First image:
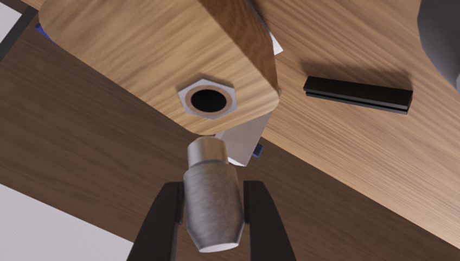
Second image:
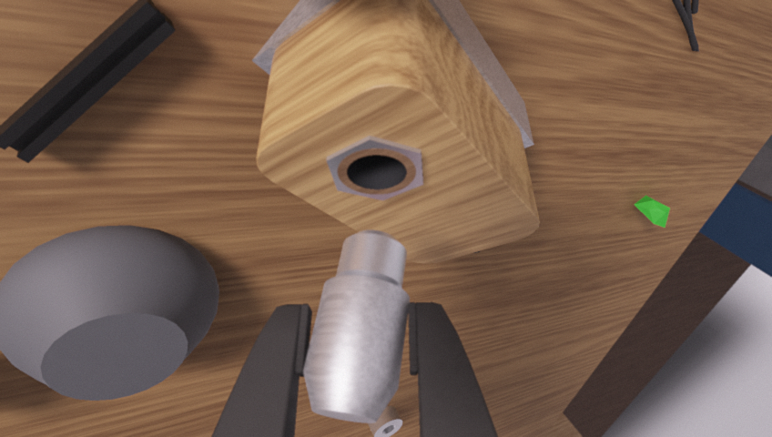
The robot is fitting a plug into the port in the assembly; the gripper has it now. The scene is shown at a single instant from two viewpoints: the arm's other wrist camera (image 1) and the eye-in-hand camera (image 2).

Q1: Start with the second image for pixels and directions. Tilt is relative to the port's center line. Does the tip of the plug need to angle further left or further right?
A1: Further left

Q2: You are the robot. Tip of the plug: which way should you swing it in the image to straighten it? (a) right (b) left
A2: b

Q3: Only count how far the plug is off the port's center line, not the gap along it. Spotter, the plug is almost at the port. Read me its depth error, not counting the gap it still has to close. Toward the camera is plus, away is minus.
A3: +1 mm

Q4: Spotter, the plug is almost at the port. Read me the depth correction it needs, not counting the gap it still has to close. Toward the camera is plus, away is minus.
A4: -1 mm
